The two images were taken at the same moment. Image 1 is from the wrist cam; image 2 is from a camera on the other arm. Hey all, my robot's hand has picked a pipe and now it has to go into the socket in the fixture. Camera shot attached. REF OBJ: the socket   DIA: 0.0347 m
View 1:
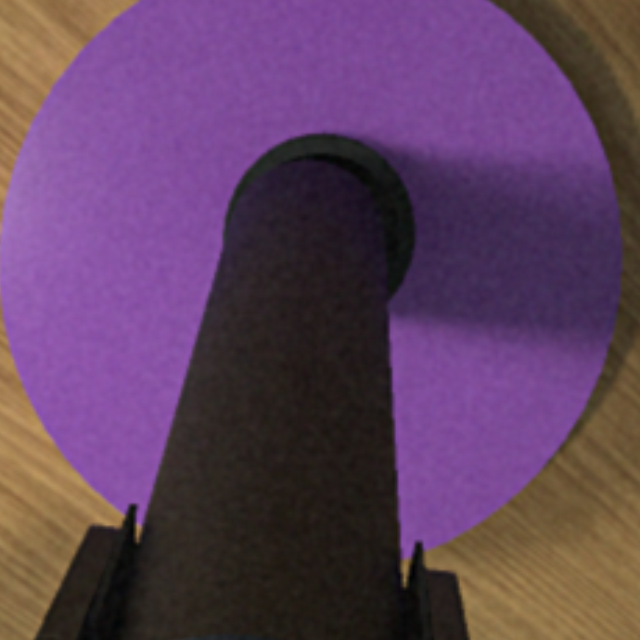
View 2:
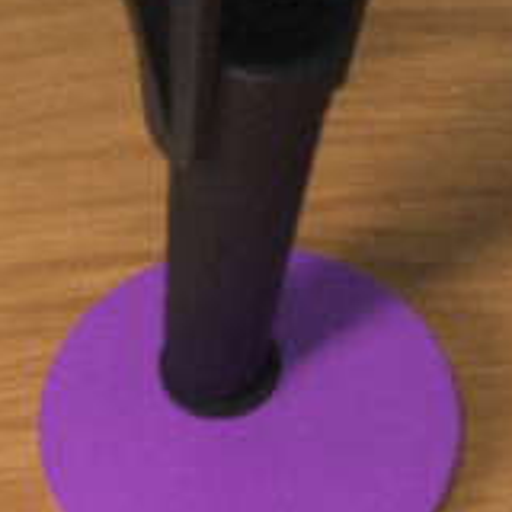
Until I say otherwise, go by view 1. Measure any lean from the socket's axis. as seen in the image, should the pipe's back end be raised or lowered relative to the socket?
it should be raised.

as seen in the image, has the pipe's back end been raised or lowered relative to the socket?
it's been lowered.

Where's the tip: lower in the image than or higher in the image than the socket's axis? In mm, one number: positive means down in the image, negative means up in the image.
-0.4
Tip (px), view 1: (305, 241)
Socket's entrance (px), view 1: (318, 239)
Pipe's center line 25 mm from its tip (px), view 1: (300, 289)
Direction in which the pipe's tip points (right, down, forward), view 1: [0.10, -0.63, 0.77]
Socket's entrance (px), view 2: (219, 359)
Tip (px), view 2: (212, 357)
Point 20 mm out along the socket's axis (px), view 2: (216, 322)
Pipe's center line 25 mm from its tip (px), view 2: (218, 318)
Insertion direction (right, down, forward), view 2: [0.00, 0.49, 0.87]
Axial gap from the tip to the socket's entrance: 3.4 mm
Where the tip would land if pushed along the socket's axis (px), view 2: (213, 363)
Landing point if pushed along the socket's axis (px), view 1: (306, 237)
